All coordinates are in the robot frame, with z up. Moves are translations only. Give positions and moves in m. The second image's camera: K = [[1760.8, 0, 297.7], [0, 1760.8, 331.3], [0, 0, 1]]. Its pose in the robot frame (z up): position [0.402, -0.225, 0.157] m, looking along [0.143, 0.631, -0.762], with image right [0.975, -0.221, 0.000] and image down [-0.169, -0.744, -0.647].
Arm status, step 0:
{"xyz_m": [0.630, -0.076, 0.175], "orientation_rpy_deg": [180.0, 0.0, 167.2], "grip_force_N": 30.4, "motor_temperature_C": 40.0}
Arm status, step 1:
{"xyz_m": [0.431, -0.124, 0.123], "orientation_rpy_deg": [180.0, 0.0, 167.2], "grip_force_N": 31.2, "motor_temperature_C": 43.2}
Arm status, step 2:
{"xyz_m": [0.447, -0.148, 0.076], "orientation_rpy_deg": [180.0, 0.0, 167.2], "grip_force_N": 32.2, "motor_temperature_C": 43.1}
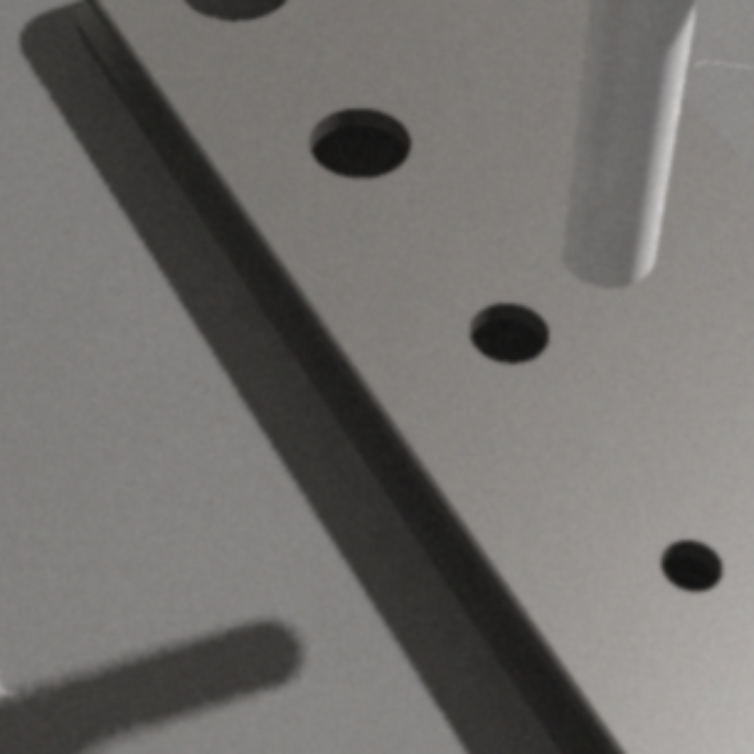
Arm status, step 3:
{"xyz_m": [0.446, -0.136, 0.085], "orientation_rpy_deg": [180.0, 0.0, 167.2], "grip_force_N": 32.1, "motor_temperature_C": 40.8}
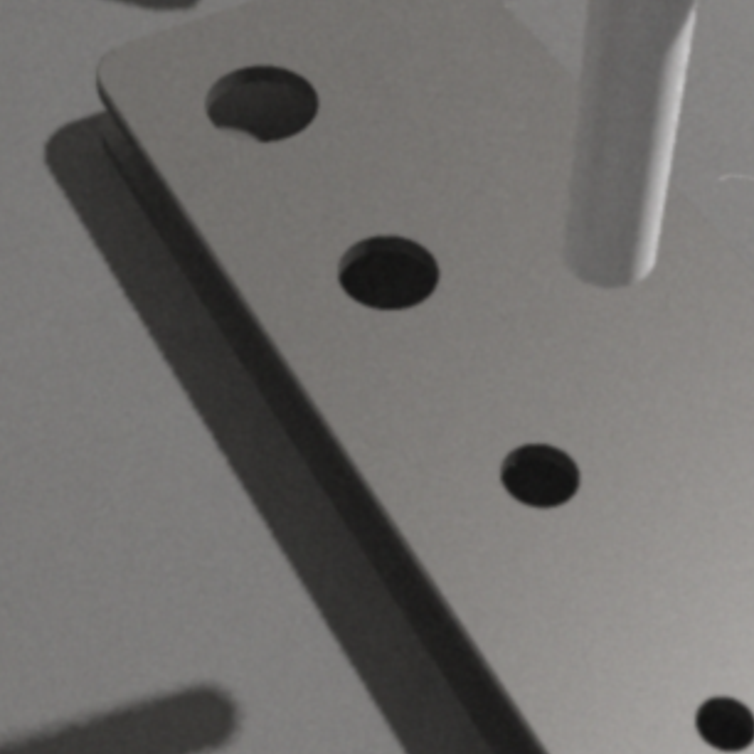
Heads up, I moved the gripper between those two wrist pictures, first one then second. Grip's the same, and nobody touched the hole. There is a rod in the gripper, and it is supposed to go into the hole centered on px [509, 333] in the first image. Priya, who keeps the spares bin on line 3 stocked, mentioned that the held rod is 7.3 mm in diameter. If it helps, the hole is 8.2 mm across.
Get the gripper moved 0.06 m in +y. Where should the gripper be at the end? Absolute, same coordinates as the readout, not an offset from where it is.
[0.446, -0.076, 0.085]

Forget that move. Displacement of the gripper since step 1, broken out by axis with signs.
[0.015, -0.012, -0.038]
